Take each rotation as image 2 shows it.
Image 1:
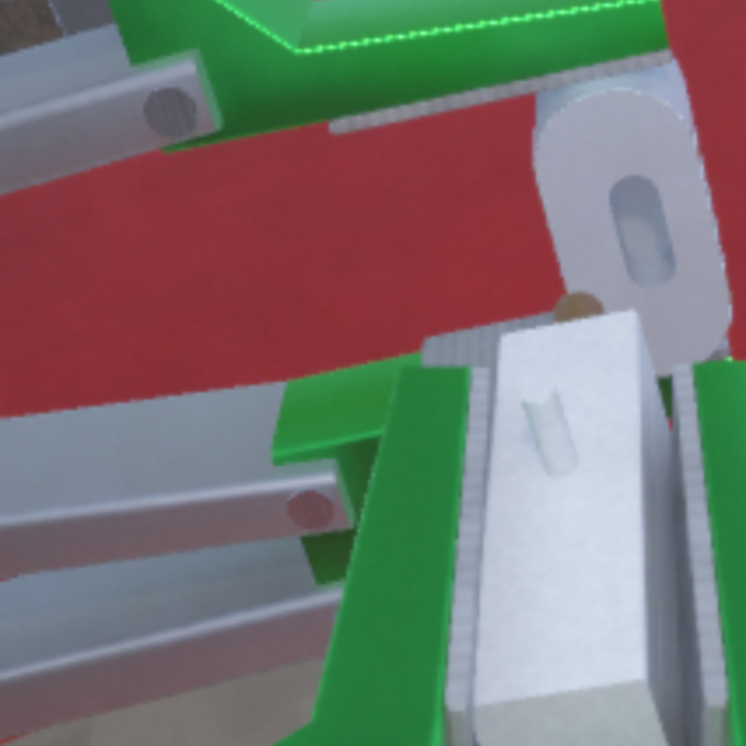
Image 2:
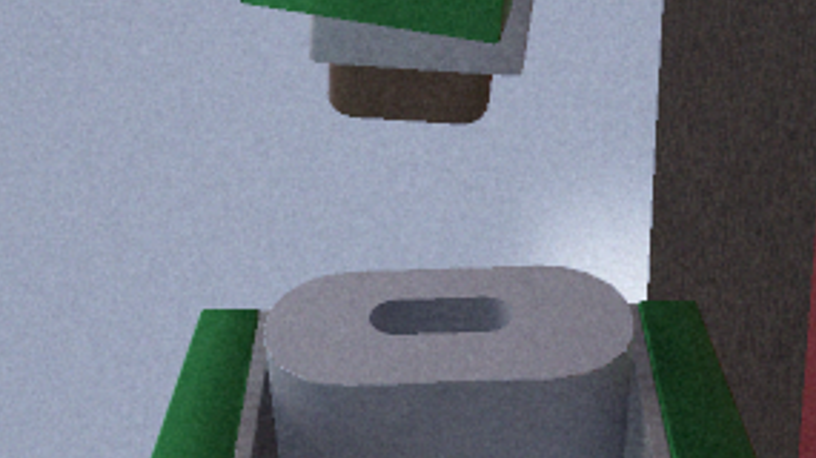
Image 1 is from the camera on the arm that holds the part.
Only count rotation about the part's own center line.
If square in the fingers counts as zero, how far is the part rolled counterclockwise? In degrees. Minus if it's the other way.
+13
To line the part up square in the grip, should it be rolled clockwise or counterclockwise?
Clockwise
